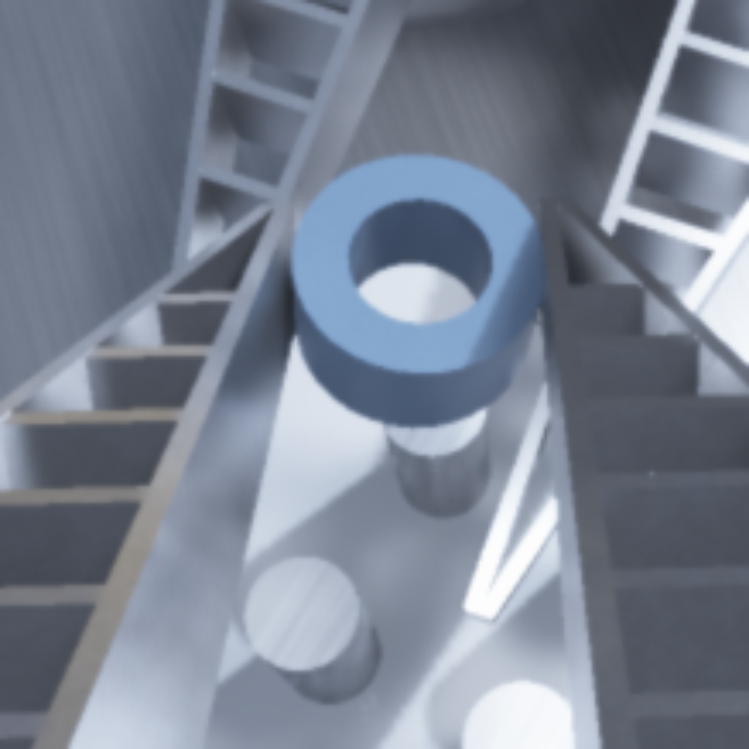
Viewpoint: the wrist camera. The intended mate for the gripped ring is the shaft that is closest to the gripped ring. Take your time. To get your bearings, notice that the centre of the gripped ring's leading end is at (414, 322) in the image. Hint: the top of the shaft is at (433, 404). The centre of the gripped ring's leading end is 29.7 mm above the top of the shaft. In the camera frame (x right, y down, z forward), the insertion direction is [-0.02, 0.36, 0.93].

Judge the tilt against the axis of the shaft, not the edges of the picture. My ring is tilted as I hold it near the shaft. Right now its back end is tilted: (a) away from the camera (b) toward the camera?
a

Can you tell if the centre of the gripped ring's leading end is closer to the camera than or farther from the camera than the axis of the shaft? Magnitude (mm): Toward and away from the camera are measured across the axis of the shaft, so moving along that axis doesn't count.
1 mm closer

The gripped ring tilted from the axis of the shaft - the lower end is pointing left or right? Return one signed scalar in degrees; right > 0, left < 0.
-7

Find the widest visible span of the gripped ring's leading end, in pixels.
236

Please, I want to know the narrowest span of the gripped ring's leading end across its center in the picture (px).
205

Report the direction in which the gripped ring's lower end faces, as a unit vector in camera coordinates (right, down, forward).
[-0.13, 0.47, 0.87]

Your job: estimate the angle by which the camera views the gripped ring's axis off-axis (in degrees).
29

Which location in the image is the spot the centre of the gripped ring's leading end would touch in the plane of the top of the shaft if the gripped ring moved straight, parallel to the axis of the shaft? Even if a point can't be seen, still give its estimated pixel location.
(429, 409)
